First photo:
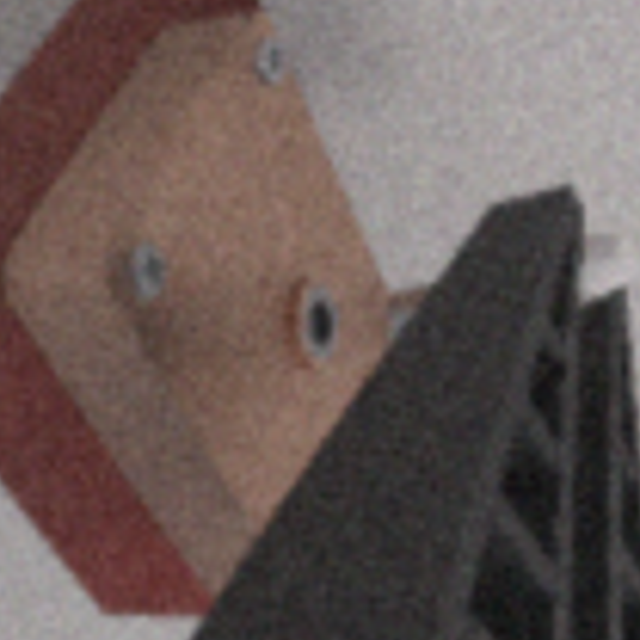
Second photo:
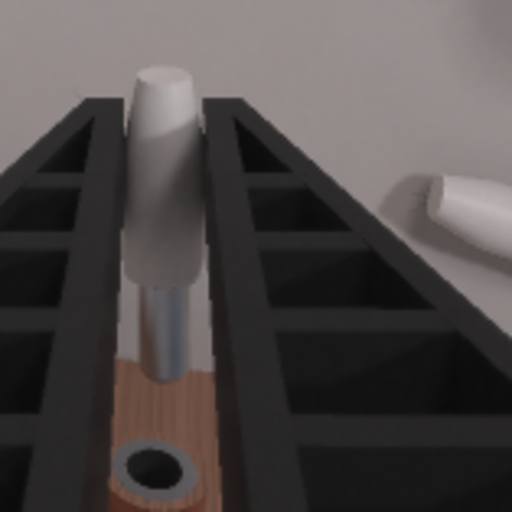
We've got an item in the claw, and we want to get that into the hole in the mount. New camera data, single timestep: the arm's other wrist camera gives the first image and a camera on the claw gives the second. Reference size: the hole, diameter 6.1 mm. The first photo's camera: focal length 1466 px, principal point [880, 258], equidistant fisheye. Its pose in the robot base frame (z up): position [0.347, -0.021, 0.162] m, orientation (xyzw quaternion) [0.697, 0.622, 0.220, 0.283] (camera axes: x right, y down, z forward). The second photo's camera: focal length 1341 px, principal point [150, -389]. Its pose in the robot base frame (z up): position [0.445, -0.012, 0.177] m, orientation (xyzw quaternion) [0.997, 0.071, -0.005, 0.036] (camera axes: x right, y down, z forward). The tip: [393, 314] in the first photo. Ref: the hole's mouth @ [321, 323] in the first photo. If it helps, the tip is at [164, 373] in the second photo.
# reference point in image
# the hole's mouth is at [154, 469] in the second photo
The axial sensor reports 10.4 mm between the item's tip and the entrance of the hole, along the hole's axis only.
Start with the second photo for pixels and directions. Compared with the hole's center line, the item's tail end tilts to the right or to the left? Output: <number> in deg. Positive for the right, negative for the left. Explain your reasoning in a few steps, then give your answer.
Tip at [164, 373]
30 mm back along its center line: [163, 90]
If it were straight, that would be at [205, 101]
The difference has a component of 43.3 px to the left
At about 9.52 px/mm, that's 43.3 / 9.52 = 4.5 mm
Its tail end leans asin(4.5 / 30) = 9° that way, so its tip points to the right
Answer: -9

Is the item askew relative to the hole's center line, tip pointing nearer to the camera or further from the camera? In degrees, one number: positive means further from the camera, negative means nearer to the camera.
-4

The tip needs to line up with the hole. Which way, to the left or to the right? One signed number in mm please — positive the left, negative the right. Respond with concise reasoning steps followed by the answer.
Tip at [164, 373], hole at [154, 469]
Gap along the axis ≈ 10.4 mm
Pushed straight in, it lands at [150, 465]
Its miss has a component of 4.1 px to the left
Scale that way ≈ 9.45 px/mm
Offset = 4.1 / 9.45 = 0.4 mm
Answer: -0.4

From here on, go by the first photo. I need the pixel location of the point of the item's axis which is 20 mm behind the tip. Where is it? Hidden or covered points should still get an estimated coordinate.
[538, 278]

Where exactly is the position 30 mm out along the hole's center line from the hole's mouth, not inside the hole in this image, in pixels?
[541, 309]

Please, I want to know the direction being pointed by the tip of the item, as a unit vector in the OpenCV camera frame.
[-0.96, 0.23, 0.16]

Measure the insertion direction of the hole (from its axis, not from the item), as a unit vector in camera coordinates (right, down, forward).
[-0.99, 0.07, 0.12]

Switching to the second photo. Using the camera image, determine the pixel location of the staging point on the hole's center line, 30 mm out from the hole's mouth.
[195, 199]

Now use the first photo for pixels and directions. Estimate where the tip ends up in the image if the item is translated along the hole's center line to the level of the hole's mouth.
[321, 318]
